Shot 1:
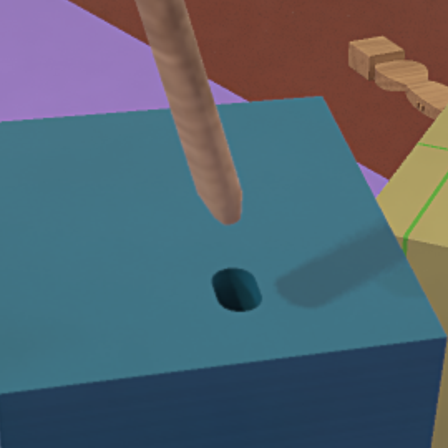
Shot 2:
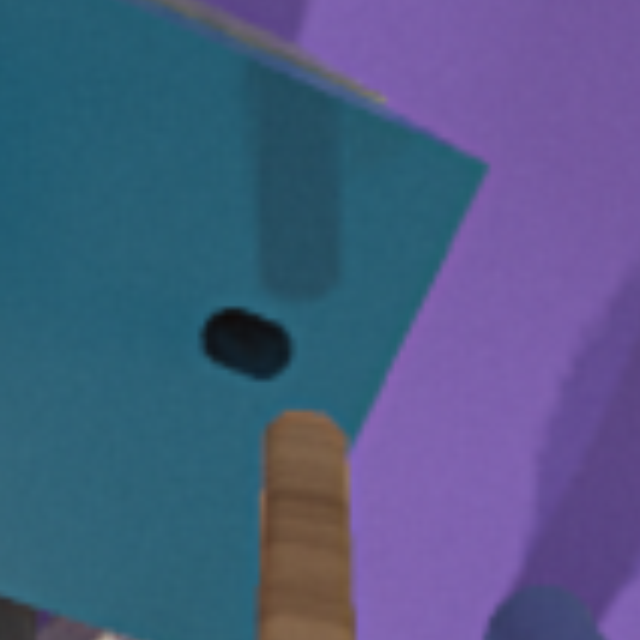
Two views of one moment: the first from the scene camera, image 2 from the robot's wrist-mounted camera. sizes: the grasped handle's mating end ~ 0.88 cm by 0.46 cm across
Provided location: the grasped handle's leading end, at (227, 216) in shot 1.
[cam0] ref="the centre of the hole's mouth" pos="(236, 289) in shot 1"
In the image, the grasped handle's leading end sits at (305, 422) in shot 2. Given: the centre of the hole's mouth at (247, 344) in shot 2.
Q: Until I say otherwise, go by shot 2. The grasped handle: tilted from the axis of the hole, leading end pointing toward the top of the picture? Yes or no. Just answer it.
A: yes

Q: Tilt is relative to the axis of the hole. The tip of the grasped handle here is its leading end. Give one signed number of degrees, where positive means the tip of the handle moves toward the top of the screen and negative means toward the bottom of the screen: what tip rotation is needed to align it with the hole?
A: -10

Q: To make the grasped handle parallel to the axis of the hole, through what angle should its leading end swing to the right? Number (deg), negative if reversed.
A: -14

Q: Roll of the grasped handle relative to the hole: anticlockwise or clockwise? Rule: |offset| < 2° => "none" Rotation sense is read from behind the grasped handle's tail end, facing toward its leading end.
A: anticlockwise

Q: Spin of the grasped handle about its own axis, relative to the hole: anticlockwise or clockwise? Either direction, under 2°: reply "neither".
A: anticlockwise

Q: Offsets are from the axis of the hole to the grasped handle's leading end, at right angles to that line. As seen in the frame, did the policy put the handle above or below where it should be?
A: Below

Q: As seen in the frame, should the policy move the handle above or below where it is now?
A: Above
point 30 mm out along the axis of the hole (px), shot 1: (242, 118)
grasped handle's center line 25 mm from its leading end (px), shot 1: (177, 57)
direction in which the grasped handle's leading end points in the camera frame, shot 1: [0.22, 0.82, 0.53]
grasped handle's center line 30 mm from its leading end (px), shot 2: (305, 579)
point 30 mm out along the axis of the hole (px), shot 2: (318, 429)
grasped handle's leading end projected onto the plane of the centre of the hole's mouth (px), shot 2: (267, 377)
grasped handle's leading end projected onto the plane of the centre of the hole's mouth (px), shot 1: (224, 306)
